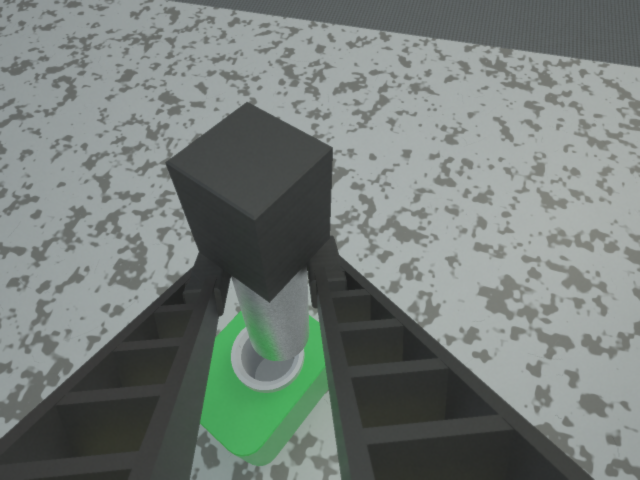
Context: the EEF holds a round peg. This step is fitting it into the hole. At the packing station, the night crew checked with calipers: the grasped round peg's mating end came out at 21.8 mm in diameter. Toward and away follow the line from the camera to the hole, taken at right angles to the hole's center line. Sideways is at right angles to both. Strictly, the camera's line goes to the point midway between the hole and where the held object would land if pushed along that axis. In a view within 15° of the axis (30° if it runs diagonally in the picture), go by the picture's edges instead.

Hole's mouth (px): (267, 352)
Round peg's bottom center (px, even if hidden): (279, 334)
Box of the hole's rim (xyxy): [240, 326, 294, 380]
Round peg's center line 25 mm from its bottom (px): (274, 302)
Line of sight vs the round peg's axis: 24°
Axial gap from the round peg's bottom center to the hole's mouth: 20.4 mm
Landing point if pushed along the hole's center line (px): (285, 351)

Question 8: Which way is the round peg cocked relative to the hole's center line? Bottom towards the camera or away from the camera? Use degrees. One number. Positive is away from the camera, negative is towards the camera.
-3

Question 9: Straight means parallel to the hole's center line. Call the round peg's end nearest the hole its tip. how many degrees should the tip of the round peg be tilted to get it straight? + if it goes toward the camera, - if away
-3°

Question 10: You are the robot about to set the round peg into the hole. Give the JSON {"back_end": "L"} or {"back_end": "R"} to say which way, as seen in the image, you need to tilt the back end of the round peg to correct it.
{"back_end": "L"}
